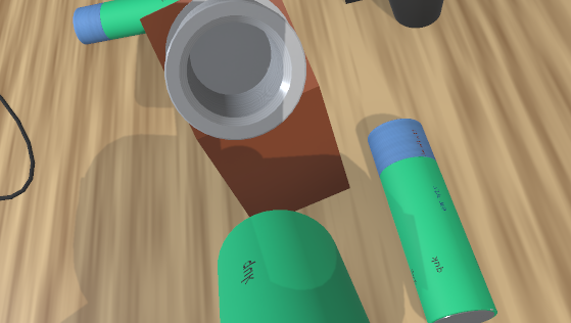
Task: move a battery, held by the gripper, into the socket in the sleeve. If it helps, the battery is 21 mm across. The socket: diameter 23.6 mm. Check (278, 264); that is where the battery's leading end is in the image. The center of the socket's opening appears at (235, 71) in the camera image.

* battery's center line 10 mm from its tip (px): (286, 299)
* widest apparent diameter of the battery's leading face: 121 px
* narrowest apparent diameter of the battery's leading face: 107 px
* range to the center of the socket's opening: 13.8 cm
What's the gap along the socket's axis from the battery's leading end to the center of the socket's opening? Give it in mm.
Hard to tell from nearly end-on: roughly 35 to 50 mm. A look from the side would help.
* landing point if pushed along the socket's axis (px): (256, 176)
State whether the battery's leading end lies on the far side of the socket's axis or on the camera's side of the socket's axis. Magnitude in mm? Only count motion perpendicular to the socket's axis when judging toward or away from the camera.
far side, 26.9 mm
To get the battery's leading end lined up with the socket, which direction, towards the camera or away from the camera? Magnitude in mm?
towards, 26.9 mm
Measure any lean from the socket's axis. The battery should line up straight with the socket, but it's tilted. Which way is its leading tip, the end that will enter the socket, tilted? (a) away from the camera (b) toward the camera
b
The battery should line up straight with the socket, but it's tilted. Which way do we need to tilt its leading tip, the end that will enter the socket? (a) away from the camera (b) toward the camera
a
